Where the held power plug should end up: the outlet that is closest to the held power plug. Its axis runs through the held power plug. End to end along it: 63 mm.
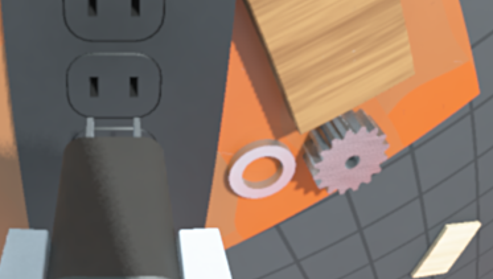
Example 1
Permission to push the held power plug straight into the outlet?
Yes. It's lined up and straight, so slide it straight in.
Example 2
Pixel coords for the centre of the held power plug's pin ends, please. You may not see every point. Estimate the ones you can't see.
(113, 126)
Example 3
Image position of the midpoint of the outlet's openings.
(113, 87)
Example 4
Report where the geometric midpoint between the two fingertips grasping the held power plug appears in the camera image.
(113, 257)
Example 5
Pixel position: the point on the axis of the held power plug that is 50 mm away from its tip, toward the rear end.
(113, 269)
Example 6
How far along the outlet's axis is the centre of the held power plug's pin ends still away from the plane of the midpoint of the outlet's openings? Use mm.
22.1 mm
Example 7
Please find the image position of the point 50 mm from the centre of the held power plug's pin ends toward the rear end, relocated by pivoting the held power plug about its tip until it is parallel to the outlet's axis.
(113, 269)
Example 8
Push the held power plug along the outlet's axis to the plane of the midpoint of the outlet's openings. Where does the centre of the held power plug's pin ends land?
(113, 87)
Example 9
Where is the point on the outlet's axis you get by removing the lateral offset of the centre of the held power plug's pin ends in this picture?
(113, 126)
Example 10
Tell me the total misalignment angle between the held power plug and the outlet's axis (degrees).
0 deg
